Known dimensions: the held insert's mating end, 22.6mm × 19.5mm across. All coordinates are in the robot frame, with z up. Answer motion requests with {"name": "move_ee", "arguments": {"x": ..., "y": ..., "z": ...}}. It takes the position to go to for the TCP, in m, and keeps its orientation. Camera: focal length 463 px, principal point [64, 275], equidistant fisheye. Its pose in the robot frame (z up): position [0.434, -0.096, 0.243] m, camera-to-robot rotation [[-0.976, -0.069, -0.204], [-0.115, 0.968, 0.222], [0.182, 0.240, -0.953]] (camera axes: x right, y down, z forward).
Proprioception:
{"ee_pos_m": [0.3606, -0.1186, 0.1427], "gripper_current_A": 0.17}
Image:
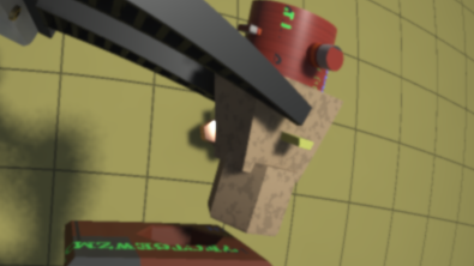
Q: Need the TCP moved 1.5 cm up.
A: {"name": "move_ee", "arguments": {"x": 0.3606, "y": -0.1186, "z": 0.1577}}
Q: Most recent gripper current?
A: 0.17 A
